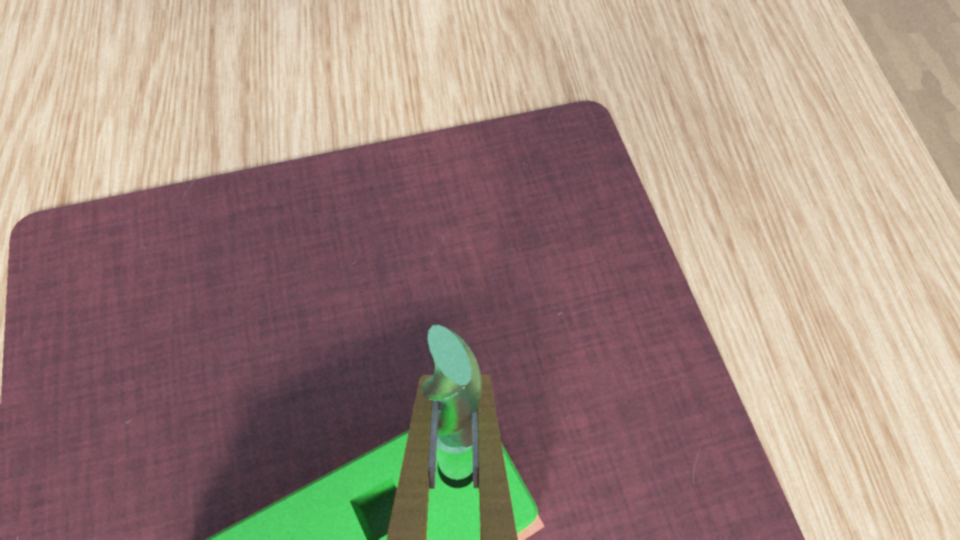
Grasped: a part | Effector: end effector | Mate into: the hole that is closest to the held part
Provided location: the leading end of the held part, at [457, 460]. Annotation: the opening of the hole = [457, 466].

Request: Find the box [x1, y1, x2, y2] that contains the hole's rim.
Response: [437, 446, 478, 488]

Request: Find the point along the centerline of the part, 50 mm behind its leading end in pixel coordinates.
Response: [454, 425]

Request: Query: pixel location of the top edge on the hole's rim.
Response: [458, 446]

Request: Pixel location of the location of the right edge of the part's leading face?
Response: [472, 460]

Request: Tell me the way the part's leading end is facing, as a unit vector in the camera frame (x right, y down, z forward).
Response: [-0.02, 0.44, 0.90]

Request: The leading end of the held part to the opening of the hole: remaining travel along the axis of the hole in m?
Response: Can't tell exactly when looking along the axis: roughly 0.0040 to 0.0270 m. A side view would help.

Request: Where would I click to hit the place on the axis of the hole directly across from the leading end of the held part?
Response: [457, 462]

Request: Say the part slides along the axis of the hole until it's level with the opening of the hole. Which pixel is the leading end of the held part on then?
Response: [457, 465]

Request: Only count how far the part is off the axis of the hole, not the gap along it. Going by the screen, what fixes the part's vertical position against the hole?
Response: Bring it lower

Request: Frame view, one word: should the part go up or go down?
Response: down

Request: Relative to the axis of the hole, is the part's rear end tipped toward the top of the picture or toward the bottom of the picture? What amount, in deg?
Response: 0°

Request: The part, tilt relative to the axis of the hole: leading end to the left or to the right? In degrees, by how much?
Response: 0°
